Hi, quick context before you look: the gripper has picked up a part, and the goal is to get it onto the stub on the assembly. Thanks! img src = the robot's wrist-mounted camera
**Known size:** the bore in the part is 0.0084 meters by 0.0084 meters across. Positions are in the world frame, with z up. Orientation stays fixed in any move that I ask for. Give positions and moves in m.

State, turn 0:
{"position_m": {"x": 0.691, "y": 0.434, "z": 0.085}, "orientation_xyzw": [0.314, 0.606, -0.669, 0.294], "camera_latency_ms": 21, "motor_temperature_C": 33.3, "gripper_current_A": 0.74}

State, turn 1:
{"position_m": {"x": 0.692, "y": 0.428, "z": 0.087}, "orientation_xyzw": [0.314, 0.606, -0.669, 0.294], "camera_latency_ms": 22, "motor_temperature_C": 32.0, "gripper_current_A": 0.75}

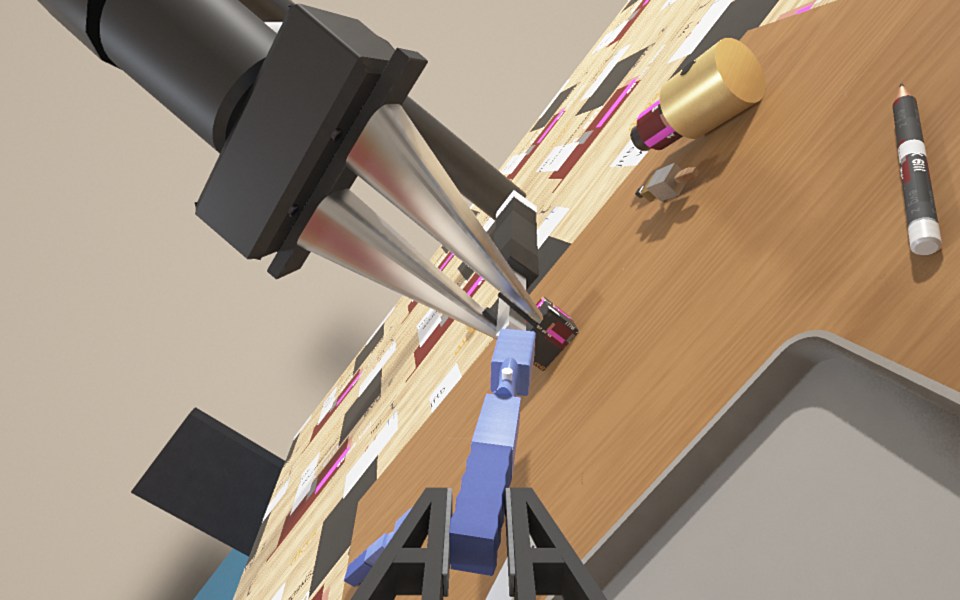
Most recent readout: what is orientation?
[0.314, 0.606, -0.669, 0.294]
